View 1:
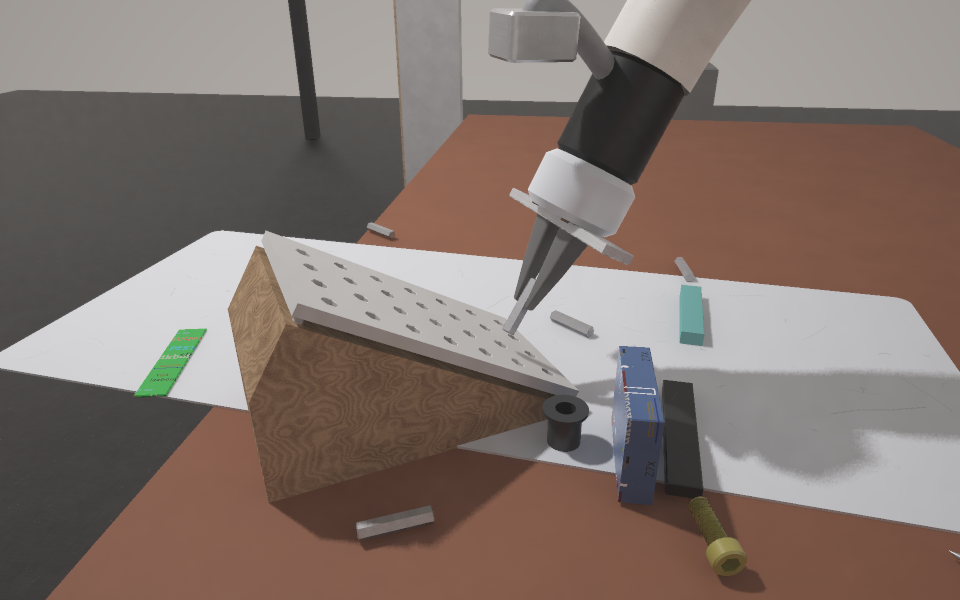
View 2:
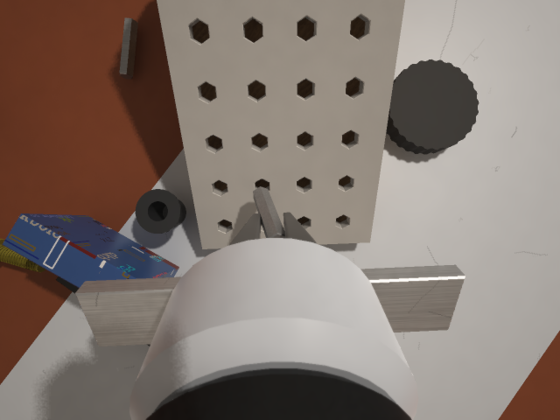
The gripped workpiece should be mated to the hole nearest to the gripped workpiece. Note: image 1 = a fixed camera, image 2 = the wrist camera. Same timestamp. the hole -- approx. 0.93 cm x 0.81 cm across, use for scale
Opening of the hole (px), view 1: [500, 344]
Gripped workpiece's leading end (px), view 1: [507, 332]
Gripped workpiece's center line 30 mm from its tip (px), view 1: [531, 289]
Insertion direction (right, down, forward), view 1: [-0.46, 0.86, 0.20]
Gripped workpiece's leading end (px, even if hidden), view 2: [260, 193]
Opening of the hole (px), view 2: [262, 186]
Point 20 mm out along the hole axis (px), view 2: [261, 203]
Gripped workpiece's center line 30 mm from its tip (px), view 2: [273, 231]
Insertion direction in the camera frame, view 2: [-0.03, -0.48, 0.88]
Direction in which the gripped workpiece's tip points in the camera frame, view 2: [-0.25, -0.60, 0.76]
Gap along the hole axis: 9 mm
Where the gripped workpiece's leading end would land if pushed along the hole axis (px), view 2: [260, 186]
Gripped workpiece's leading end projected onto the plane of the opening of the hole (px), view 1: [500, 344]
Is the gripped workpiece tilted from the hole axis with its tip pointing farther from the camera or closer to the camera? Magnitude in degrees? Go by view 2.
Closer, 8°
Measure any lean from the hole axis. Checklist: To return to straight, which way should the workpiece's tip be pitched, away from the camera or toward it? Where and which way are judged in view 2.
The tip should be pitched 8° away from the camera.
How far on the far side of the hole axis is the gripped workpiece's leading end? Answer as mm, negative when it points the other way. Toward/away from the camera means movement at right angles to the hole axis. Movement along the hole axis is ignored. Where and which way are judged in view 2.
0
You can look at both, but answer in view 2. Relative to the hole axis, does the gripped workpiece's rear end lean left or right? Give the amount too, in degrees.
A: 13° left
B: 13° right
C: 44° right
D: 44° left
B
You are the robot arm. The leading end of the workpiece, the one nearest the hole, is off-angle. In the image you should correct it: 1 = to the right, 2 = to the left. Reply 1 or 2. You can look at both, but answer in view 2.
1
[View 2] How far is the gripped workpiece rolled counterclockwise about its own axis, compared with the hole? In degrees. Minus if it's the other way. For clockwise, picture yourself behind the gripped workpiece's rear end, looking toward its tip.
0
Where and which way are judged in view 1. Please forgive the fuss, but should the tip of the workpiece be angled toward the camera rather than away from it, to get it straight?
No
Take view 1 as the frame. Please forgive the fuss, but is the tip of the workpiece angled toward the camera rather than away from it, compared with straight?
Yes
